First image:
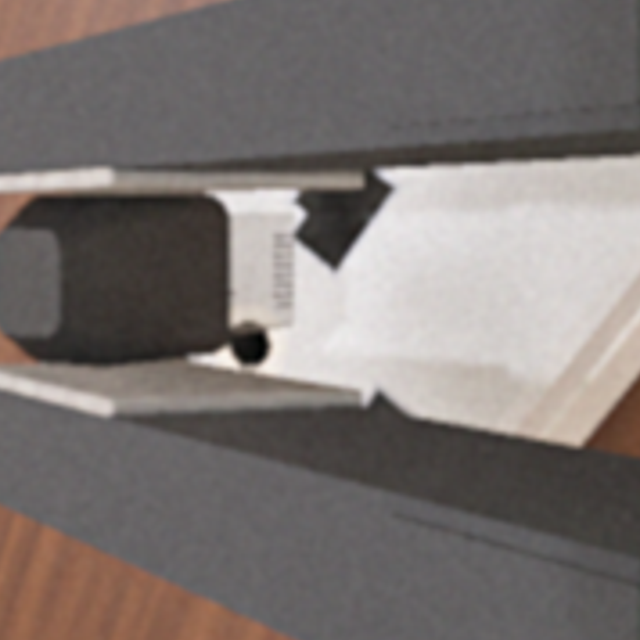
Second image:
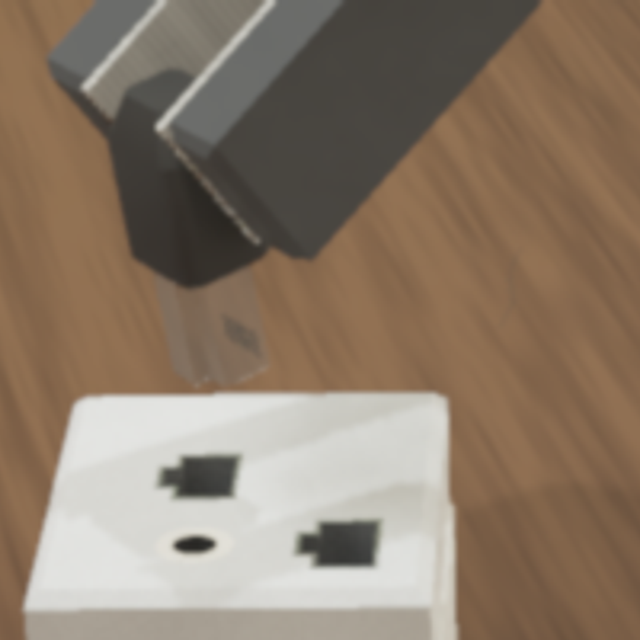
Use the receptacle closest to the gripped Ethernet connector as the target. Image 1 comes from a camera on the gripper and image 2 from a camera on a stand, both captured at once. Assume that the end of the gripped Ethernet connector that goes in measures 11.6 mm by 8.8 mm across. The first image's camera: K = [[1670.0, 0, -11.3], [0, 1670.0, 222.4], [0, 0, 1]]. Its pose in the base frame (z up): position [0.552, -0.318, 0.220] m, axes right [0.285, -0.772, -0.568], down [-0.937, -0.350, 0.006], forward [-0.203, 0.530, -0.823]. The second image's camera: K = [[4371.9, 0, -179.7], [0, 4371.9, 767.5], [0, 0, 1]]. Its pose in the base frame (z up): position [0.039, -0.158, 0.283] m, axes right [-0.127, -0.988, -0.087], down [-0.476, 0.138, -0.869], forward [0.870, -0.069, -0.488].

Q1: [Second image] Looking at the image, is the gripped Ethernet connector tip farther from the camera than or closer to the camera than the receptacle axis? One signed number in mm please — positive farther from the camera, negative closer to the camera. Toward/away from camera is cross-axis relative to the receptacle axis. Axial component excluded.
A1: -5
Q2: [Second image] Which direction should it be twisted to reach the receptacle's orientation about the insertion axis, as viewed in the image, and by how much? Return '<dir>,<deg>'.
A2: clockwise,36.8
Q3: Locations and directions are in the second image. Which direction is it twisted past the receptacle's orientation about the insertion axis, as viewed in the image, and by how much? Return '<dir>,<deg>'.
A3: counterclockwise,36.8
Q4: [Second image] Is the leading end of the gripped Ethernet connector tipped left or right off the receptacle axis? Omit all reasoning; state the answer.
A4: Right
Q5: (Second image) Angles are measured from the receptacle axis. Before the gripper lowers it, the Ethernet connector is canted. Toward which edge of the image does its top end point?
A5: Left
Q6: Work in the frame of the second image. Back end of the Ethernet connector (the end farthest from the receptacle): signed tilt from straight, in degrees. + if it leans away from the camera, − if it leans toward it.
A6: -5.1°
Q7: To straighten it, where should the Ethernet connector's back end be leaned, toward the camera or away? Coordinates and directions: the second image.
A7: It should be leaned away from the camera.
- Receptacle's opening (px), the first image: (342, 212)
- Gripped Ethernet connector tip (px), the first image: (269, 268)
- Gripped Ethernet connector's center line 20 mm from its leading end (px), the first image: (148, 275)
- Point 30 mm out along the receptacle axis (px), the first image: (220, 212)
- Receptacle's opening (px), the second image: (207, 476)
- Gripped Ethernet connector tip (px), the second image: (222, 362)
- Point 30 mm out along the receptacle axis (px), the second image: (196, 255)
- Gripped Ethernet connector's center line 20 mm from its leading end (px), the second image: (193, 218)
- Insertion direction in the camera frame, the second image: [0.09, 0.87, 0.49]
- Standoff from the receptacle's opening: 18 mm
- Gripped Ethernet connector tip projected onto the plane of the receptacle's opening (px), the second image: (228, 493)
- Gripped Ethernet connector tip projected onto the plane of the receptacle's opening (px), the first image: (338, 264)
